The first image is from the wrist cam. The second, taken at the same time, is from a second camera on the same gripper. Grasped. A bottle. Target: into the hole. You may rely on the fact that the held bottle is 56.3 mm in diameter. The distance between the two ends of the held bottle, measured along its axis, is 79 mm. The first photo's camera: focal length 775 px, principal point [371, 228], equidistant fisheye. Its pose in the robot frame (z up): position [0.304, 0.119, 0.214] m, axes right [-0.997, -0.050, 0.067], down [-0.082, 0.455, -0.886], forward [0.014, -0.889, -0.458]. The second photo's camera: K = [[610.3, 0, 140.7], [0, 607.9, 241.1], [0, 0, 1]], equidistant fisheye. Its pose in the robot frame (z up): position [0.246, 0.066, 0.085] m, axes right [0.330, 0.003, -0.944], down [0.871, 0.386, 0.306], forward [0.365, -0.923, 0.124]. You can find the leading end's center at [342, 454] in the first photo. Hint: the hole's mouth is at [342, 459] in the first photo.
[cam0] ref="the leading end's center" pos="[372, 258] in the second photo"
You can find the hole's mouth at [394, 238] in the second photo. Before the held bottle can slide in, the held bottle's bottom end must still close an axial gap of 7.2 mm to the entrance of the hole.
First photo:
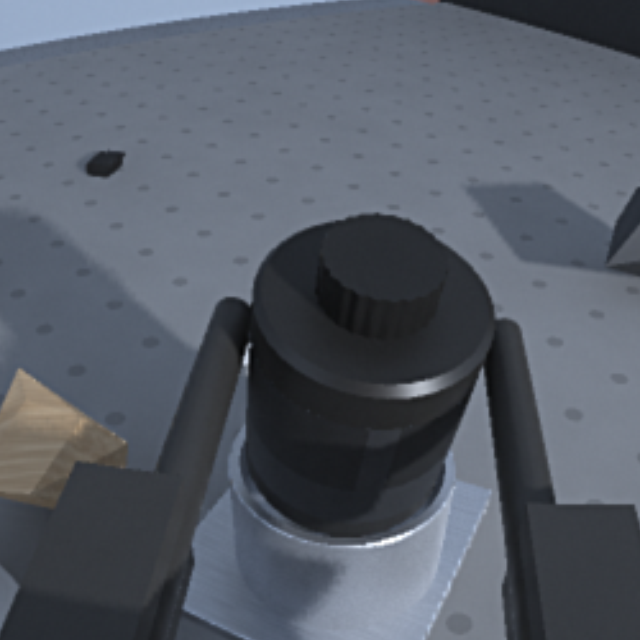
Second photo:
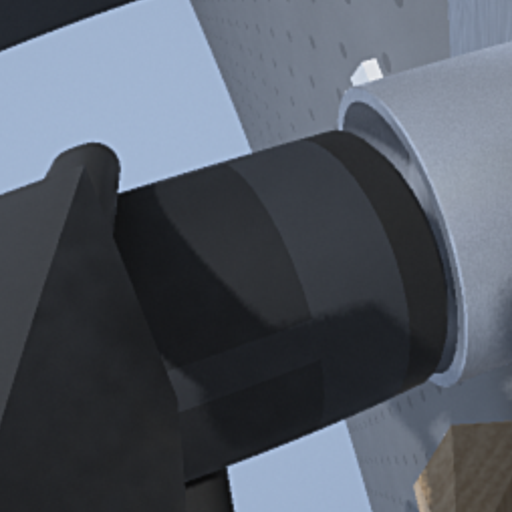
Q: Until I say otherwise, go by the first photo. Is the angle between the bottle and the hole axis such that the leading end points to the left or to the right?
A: Left
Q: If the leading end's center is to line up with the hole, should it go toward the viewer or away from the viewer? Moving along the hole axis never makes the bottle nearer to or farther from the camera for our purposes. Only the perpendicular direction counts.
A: Away
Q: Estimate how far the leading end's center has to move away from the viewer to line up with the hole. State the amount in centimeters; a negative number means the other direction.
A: 0.51
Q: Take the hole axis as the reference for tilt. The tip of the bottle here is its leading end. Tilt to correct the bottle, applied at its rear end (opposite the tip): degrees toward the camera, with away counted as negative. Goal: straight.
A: -13°
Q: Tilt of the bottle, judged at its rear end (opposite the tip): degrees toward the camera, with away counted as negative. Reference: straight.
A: 13°
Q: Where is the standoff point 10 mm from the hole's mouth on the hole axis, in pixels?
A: [344, 435]
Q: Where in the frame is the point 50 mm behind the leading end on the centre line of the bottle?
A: [366, 342]
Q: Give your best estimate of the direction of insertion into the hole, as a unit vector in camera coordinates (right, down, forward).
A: [-0.07, 0.89, 0.46]
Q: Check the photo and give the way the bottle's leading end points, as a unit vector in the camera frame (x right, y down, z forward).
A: [-0.14, 0.75, 0.64]
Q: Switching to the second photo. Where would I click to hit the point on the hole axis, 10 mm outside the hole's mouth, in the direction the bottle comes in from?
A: [352, 253]
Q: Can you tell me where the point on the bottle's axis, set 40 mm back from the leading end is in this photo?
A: [195, 322]
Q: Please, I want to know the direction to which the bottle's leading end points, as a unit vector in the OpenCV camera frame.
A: [0.95, -0.30, 0.11]
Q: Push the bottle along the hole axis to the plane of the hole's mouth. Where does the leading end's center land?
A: [403, 248]
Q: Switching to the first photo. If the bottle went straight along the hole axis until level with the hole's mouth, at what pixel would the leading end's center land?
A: [341, 471]
